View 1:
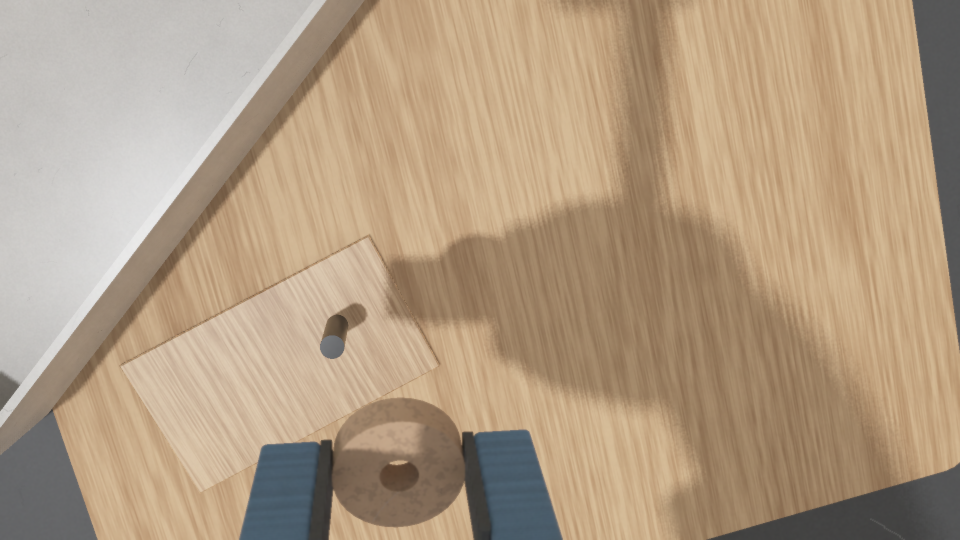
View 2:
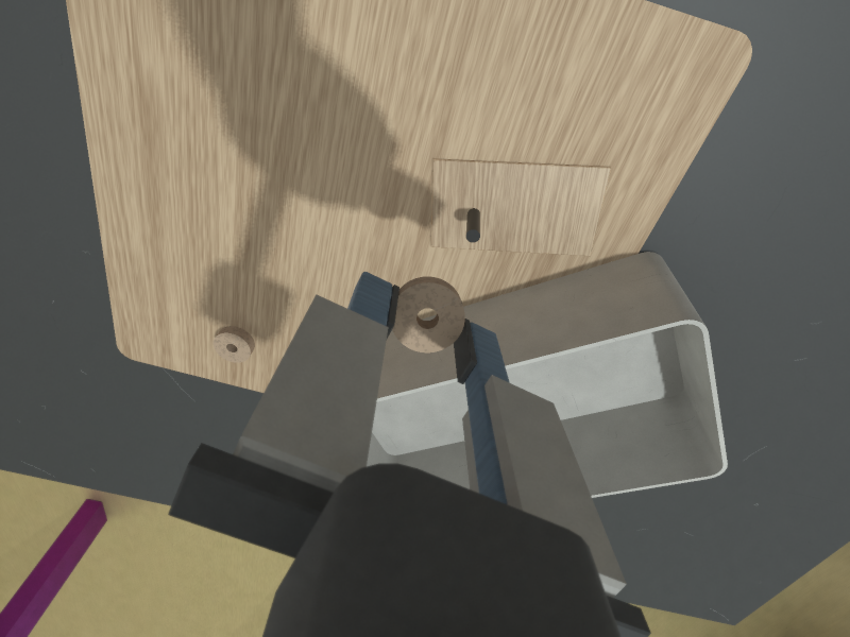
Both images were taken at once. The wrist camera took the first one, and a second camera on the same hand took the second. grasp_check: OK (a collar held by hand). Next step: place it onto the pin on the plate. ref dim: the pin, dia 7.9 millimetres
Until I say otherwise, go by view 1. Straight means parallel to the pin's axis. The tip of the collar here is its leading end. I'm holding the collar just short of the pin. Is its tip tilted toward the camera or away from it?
Toward the camera.
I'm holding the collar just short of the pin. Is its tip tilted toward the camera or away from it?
Toward the camera.
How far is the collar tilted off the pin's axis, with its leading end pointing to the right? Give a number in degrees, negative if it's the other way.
-2.6
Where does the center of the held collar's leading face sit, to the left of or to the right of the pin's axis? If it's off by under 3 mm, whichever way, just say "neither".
Right
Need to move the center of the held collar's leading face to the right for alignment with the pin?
No
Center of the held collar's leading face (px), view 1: [397, 449]
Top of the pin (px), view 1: [332, 347]
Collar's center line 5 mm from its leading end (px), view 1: [398, 464]
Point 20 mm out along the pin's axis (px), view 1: [328, 364]
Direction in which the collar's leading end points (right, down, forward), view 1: [-0.13, -0.43, 0.90]
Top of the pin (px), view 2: [473, 236]
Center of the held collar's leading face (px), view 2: [426, 310]
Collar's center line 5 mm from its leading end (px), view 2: [427, 315]
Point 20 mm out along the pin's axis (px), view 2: [472, 253]
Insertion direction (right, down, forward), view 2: [0.10, -0.57, 0.81]
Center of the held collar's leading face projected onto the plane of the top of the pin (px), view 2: [442, 219]
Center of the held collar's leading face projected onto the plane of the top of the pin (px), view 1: [393, 345]
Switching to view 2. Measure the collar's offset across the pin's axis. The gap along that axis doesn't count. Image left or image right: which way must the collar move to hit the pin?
Image right
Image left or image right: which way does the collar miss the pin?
Image left
